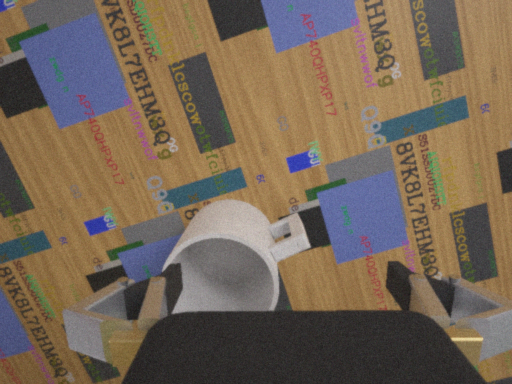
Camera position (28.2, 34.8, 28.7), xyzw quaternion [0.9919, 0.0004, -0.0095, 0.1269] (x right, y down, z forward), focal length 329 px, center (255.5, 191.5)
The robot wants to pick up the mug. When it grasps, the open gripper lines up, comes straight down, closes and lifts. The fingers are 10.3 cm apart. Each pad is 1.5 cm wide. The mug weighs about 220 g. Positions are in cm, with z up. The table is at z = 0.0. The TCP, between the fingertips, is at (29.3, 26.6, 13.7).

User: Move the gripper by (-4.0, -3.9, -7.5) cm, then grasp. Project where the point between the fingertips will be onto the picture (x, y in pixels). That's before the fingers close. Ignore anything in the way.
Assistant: (223, 271)

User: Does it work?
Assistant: Yes.

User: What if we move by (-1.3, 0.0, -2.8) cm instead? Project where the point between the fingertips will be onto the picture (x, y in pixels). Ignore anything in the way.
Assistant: (258, 251)

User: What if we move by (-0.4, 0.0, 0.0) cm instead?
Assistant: (276, 275)
